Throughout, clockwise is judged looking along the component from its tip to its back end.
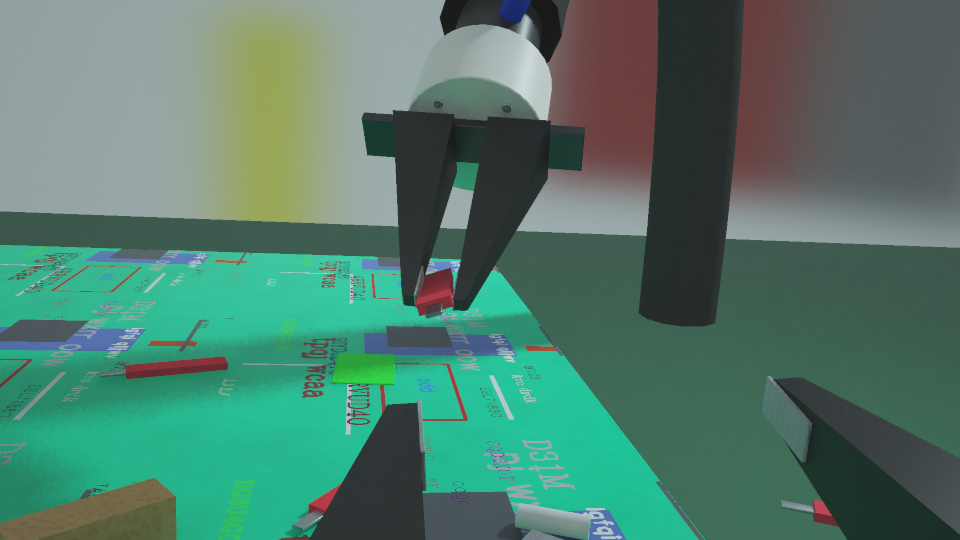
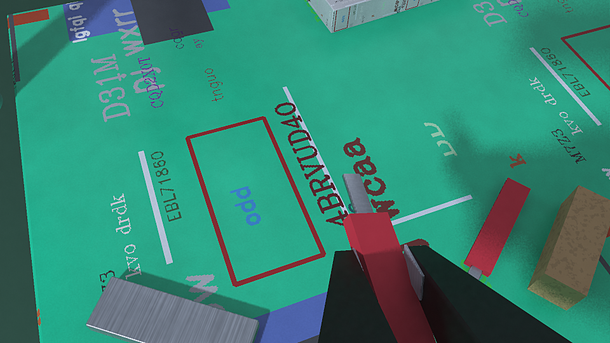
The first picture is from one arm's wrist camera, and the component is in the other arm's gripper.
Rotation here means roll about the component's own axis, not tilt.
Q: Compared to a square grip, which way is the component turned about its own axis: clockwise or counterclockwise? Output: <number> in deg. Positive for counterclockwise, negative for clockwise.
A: 19.9
